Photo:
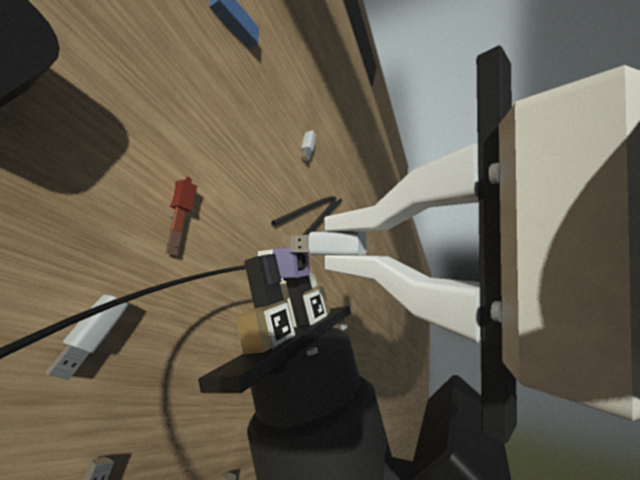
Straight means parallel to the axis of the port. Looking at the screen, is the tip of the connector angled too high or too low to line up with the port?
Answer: Too high

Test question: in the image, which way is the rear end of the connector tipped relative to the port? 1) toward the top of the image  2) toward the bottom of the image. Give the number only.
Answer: 2

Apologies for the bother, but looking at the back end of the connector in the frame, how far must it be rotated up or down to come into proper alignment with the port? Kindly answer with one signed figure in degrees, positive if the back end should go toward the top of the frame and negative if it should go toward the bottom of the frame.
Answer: +6°

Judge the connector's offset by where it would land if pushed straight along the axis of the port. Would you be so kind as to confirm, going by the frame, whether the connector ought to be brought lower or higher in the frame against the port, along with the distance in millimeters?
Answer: Lower, 10 mm

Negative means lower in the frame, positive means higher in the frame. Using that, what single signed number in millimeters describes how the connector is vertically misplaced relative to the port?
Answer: +10 mm

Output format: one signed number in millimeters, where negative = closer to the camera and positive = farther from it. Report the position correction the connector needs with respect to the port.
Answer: 6

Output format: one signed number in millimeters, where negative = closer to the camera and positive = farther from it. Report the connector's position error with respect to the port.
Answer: -6
